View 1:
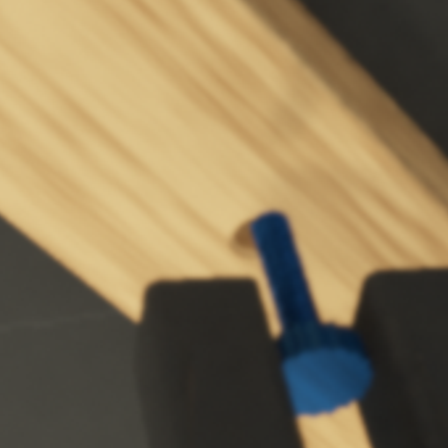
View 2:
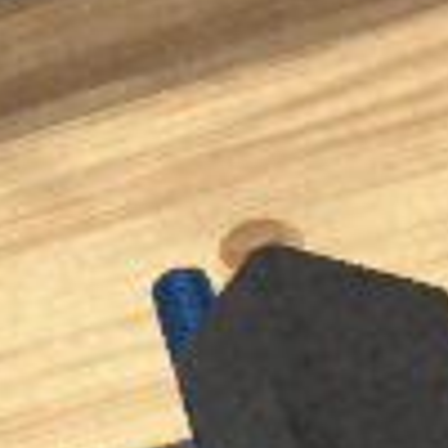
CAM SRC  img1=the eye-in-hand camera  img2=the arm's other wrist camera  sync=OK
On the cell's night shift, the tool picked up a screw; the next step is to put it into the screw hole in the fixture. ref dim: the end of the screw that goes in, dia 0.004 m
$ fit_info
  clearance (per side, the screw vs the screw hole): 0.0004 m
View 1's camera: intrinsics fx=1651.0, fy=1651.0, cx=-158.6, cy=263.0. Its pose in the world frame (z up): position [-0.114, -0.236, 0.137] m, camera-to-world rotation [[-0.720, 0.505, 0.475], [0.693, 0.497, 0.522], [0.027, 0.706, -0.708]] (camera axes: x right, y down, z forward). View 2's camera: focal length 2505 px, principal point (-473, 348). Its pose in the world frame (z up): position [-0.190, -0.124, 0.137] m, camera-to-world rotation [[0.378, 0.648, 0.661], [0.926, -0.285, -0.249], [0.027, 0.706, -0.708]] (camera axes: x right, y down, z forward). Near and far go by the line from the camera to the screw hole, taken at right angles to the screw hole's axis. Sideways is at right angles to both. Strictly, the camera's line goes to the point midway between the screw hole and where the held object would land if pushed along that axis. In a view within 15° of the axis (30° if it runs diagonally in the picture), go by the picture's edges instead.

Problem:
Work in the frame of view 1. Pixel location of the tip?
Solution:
(269, 223)

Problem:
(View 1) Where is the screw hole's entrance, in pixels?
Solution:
(258, 237)

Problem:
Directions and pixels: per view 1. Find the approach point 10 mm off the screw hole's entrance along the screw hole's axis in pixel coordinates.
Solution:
(279, 307)

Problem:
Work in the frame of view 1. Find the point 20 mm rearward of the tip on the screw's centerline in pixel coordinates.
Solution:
(316, 376)

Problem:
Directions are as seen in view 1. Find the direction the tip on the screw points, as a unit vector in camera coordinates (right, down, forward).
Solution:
[-0.03, -0.71, 0.71]

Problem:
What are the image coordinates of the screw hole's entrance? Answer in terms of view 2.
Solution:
(256, 252)

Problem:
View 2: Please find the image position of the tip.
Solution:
(180, 286)

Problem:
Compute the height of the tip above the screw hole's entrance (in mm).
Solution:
4.6 mm

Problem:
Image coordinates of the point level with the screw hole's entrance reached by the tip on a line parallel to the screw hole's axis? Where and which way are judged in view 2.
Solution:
(165, 238)

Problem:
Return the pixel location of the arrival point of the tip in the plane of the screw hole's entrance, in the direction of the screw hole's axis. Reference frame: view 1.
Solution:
(259, 191)

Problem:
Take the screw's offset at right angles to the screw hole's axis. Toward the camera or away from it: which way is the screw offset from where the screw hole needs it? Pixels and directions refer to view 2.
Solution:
Toward

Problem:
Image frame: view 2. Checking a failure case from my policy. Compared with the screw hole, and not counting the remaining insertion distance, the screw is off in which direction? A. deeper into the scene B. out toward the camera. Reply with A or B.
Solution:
B
